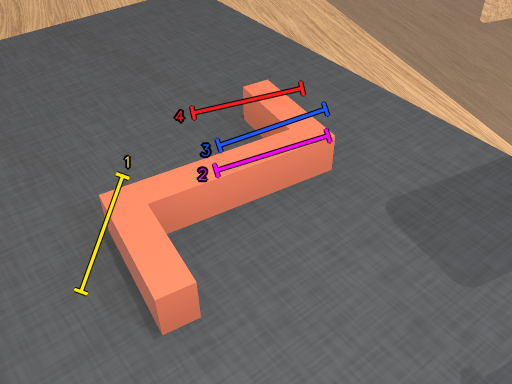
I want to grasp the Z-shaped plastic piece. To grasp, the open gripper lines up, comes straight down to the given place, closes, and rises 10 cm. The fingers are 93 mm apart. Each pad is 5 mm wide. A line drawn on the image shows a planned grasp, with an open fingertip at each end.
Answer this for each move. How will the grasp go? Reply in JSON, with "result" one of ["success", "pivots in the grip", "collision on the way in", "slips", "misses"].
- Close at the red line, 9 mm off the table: {"result": "misses"}
